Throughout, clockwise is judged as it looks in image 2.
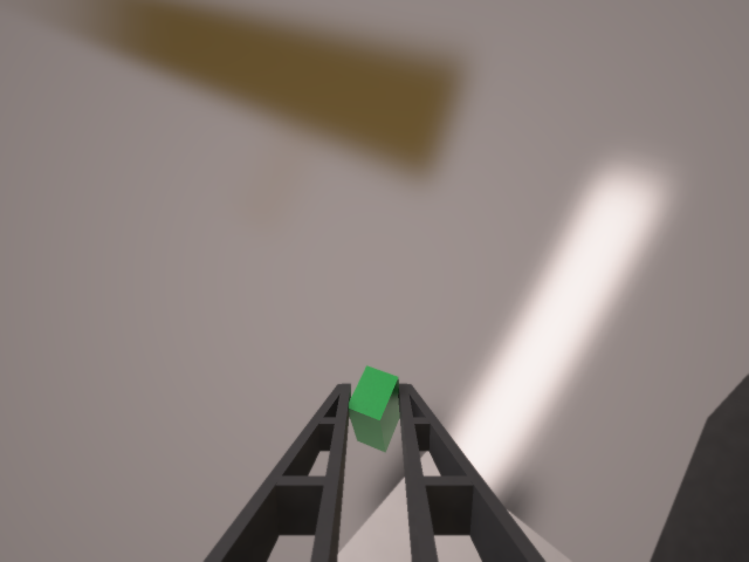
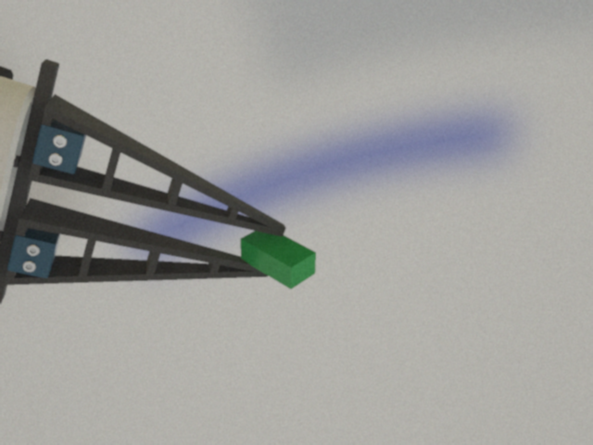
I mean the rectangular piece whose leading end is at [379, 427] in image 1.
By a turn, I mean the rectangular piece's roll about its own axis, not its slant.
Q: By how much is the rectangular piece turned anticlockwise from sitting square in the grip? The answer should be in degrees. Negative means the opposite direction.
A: 23
